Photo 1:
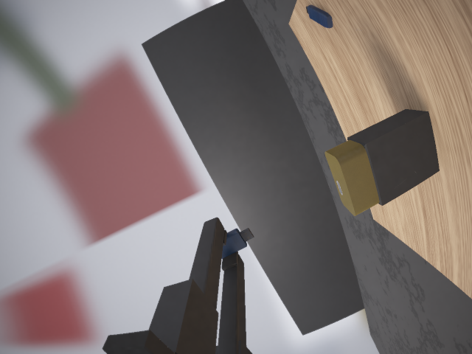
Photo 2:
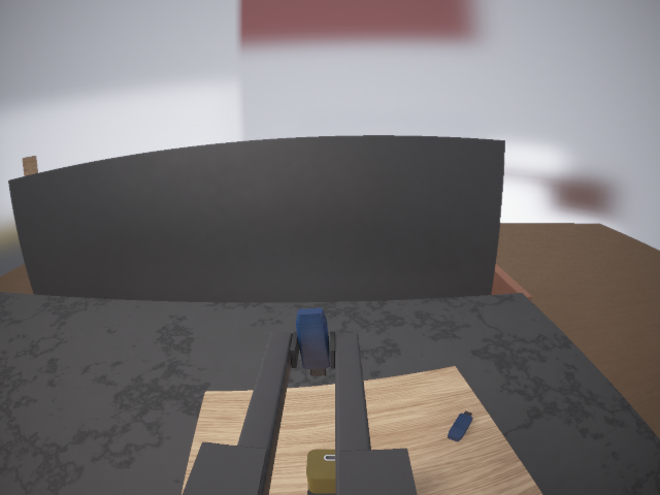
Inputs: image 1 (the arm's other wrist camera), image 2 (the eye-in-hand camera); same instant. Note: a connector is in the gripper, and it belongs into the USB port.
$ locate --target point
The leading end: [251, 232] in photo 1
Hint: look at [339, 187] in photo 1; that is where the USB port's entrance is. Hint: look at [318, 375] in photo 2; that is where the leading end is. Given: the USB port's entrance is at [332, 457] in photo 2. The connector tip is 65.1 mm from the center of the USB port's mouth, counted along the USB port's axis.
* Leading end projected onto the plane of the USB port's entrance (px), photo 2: [324, 450]
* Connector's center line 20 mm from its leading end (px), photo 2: [314, 345]
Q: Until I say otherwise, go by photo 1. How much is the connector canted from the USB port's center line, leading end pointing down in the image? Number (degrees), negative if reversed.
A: -4
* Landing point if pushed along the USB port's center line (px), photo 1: [338, 191]
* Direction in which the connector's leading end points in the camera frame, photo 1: [0.87, -0.48, -0.10]
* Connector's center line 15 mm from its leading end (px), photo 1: [232, 242]
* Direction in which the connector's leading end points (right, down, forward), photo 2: [0.08, 0.93, 0.35]
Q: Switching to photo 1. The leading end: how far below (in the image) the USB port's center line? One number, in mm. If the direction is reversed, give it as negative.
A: 1.9
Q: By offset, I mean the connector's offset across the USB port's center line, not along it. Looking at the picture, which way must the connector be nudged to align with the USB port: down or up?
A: Up
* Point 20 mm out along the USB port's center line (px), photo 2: [331, 437]
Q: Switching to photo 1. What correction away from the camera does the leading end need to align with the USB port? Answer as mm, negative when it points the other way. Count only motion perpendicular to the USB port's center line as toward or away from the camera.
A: -7.6
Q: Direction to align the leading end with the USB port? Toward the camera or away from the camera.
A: Toward
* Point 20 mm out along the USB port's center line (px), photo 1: [312, 201]
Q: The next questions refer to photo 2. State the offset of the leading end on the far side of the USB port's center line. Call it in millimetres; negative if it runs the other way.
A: 6.1
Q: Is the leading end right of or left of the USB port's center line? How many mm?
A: 4.9 mm left
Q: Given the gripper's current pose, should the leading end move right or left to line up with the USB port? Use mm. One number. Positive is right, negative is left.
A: 4.9
